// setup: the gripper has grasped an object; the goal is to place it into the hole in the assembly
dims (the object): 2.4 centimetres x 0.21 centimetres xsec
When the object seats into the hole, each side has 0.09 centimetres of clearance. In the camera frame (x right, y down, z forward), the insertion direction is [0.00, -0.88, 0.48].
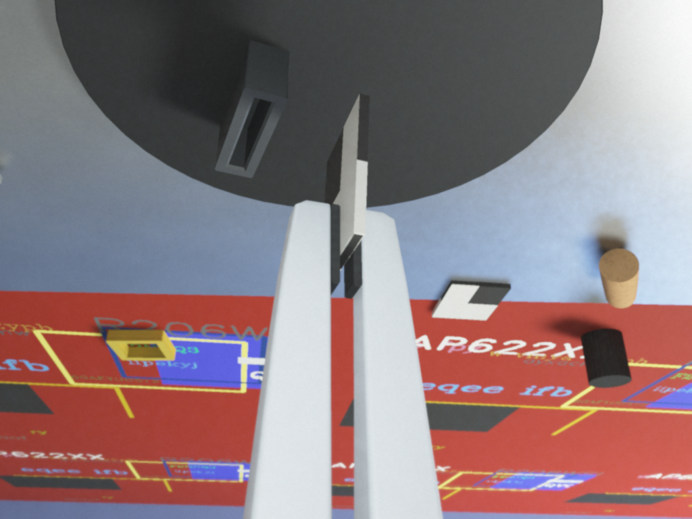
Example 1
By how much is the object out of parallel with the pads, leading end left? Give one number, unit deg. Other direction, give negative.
-2

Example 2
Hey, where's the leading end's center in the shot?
[346, 130]

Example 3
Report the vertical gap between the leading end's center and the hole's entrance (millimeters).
6 mm

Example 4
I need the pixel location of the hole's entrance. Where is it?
[248, 137]

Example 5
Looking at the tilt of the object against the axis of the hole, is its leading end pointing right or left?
Right

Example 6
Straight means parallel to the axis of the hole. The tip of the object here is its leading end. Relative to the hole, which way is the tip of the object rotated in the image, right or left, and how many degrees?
Right, 2 degrees

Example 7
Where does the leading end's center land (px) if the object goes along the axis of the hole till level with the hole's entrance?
[347, 106]

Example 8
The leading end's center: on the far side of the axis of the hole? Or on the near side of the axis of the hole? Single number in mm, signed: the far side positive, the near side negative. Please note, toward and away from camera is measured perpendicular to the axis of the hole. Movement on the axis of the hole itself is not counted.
-13

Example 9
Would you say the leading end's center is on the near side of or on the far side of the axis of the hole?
Near side

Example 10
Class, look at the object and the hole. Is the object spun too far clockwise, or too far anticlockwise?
anticlockwise

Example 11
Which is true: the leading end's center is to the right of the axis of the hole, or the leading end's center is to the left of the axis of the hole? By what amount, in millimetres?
Right, 22 mm

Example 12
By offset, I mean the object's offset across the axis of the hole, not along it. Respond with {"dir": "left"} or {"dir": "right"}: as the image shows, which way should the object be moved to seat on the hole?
{"dir": "left"}

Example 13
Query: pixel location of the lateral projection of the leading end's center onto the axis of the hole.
[246, 159]

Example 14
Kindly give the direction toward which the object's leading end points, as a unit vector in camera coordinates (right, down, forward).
[0.04, -0.88, 0.47]
